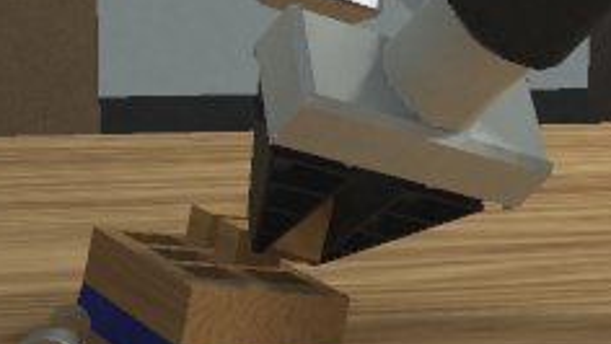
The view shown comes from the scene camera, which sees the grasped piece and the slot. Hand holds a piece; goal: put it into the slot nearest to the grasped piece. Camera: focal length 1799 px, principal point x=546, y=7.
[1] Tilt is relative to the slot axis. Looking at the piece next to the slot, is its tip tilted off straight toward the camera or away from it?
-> Its tip is tilted off toward the camera.
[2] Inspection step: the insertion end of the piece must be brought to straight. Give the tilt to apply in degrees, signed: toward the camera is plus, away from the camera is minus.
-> -17°
